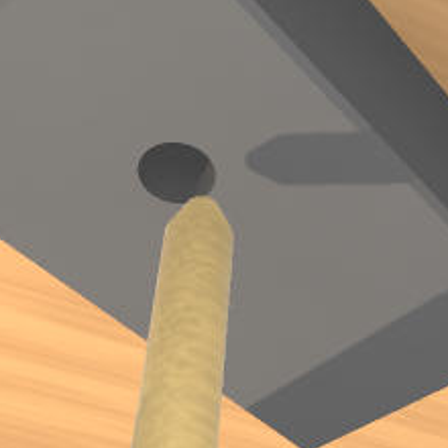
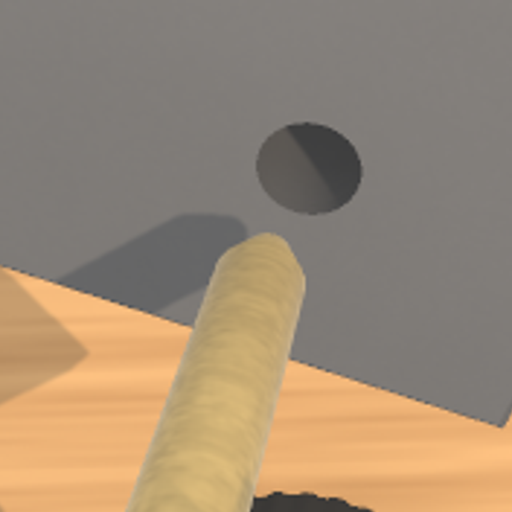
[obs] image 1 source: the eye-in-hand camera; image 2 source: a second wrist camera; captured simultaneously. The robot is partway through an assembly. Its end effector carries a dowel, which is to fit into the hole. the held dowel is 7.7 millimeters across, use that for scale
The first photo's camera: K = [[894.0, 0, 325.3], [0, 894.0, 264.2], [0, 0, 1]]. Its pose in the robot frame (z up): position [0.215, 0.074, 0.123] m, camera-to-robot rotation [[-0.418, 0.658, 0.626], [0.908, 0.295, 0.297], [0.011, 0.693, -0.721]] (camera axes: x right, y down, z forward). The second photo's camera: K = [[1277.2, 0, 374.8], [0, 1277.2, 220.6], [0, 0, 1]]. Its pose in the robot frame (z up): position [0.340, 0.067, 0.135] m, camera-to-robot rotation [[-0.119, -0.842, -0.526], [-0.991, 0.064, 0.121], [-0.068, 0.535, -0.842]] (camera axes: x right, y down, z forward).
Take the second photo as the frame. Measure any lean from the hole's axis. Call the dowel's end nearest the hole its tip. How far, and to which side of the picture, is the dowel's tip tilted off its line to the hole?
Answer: 2° to the right

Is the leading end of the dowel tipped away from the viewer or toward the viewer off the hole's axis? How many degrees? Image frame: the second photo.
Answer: away, 1°

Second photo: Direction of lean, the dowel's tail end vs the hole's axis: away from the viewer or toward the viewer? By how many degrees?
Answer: toward, 1°

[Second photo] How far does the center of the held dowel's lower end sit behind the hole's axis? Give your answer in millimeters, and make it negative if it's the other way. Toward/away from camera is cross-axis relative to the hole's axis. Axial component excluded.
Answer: +4

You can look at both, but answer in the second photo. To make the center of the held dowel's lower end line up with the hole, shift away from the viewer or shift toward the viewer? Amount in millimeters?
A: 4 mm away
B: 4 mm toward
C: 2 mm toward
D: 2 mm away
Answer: B
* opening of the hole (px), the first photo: (177, 173)
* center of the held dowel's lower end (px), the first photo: (202, 208)
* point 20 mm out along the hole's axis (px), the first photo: (156, 290)
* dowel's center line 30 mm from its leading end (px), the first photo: (176, 430)
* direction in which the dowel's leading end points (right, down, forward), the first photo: [-0.02, -0.72, 0.69]
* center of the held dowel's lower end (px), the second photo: (268, 252)
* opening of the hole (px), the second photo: (309, 169)
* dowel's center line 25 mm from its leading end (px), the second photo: (209, 443)
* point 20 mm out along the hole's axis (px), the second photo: (280, 300)
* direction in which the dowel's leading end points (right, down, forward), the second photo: [0.09, -0.51, 0.86]
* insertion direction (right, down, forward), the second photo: [0.07, -0.54, 0.84]
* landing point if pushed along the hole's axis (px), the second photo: (281, 200)
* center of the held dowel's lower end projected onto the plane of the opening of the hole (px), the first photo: (208, 163)
